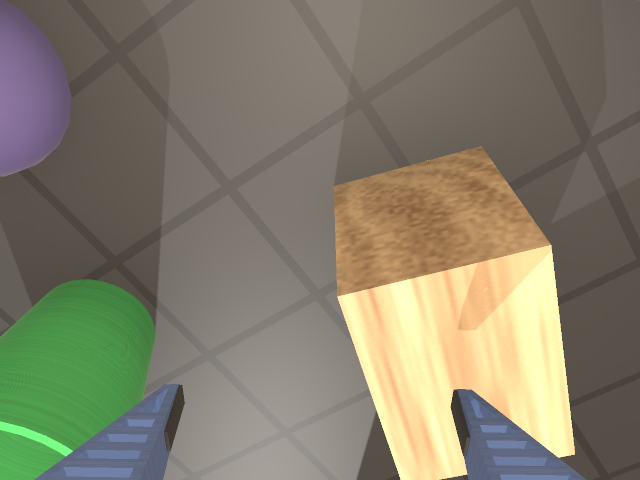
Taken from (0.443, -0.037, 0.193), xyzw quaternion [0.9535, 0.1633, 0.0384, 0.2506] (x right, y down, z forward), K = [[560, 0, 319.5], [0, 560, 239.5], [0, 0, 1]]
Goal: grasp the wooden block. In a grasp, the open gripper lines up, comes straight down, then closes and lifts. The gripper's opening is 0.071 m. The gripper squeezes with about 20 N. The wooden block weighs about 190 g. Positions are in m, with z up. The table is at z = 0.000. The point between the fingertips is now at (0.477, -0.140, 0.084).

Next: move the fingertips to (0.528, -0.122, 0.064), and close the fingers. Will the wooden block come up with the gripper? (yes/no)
no
